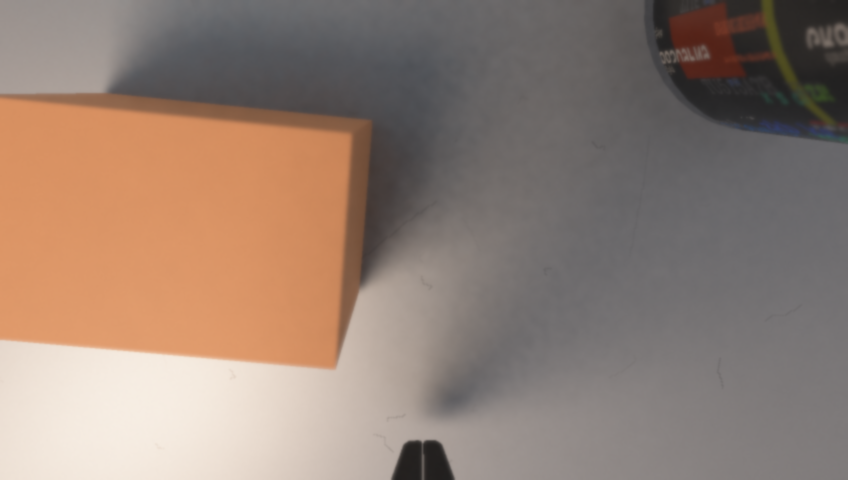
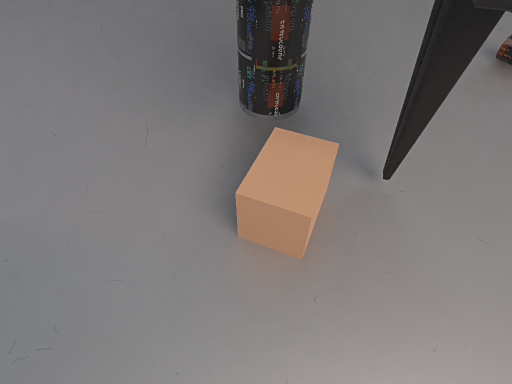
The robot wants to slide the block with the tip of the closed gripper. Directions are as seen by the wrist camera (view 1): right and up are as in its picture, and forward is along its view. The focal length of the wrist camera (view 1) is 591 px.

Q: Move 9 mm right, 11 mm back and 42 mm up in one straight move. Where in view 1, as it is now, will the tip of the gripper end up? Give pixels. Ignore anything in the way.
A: [465, 267]

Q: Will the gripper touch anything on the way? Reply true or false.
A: false

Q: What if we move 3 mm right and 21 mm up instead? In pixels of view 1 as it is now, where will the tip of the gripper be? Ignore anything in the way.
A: [437, 355]

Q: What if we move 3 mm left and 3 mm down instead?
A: [408, 460]

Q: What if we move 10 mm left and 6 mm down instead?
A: [379, 472]
